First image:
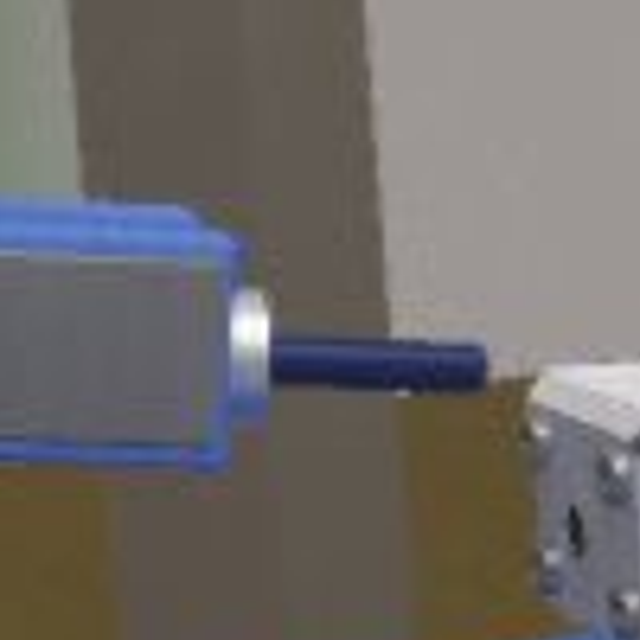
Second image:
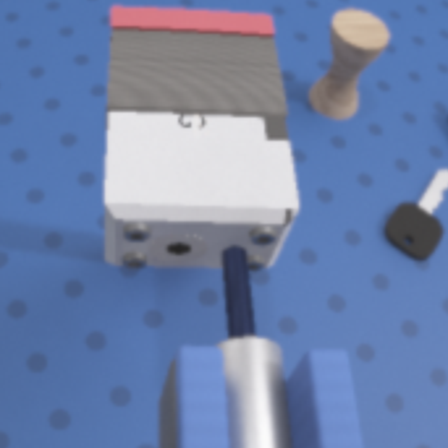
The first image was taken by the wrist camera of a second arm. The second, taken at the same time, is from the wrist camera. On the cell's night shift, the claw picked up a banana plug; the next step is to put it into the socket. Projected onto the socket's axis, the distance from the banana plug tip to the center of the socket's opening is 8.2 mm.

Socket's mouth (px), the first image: [576, 533]
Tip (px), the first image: [484, 369]
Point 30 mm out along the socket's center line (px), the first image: [204, 569]
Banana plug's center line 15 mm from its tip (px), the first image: [293, 360]
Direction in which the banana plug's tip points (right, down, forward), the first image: [0.99, 0.05, 0.10]
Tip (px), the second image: [233, 250]
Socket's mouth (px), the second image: [178, 248]
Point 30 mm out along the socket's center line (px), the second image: [181, 413]
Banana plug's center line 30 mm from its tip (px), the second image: [250, 437]
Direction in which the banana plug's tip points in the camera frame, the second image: [0.00, -0.77, 0.64]
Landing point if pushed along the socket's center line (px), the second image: [230, 206]
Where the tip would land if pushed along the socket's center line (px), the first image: [587, 359]
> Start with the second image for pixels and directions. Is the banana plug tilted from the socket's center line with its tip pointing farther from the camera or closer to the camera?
Farther
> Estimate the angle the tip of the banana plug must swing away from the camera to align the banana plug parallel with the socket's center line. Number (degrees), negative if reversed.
-8
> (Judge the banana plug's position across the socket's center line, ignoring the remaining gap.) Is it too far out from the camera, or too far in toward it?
Too far in toward the camera, 13 mm.
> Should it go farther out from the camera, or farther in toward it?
Farther out from the camera, 13 mm.
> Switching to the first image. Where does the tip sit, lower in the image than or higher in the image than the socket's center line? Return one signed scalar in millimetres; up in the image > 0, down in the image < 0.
13
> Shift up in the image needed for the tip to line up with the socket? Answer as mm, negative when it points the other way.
-13
